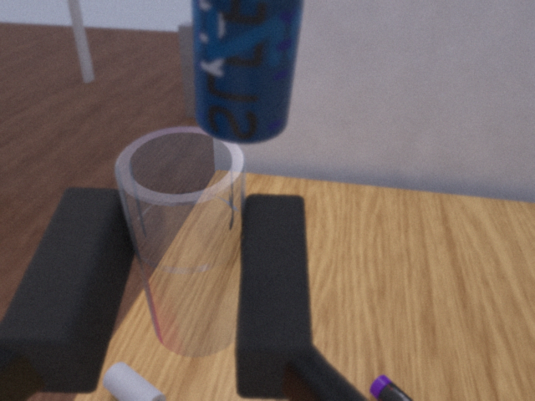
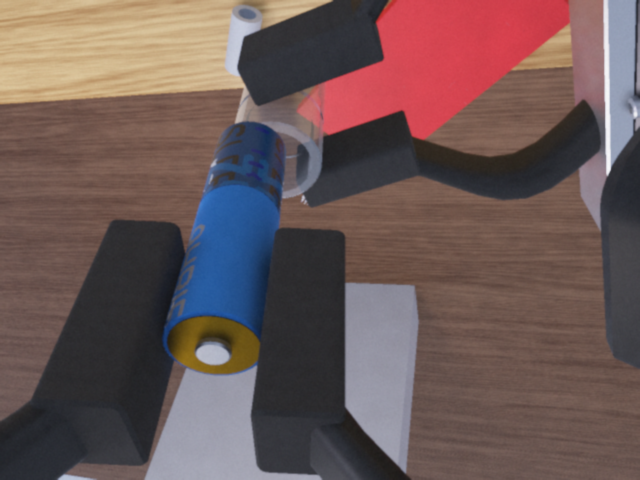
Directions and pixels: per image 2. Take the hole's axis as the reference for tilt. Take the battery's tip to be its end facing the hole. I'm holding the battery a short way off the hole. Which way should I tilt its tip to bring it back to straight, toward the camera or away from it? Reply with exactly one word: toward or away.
toward
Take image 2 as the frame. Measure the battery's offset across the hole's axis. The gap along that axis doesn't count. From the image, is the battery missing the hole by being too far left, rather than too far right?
Yes
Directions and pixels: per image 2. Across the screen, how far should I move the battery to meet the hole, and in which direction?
5.3 mm to the right
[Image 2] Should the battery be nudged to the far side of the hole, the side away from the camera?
Yes
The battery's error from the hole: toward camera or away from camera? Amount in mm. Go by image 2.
Toward camera, 8.9 mm.
